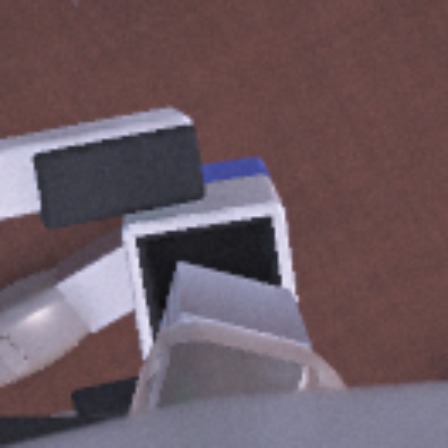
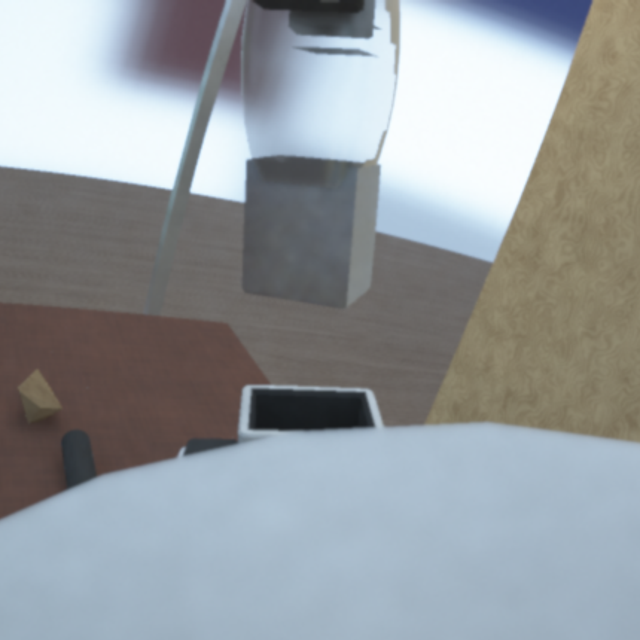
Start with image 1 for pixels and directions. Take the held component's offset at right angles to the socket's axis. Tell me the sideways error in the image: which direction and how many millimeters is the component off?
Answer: Left, 0.9 mm

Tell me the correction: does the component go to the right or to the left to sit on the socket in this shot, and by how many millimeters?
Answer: To the right, 0.9 millimeters

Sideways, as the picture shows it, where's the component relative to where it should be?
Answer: Too far left

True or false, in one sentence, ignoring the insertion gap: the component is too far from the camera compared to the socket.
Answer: False, it is not too far from the camera.

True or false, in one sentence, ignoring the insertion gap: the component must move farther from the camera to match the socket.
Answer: True, it must move farther from the camera.

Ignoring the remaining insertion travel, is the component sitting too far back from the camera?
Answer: No.

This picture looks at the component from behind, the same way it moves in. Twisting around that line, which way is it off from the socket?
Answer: Clockwise.

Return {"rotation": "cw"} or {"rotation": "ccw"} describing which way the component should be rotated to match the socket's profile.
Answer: {"rotation": "ccw"}
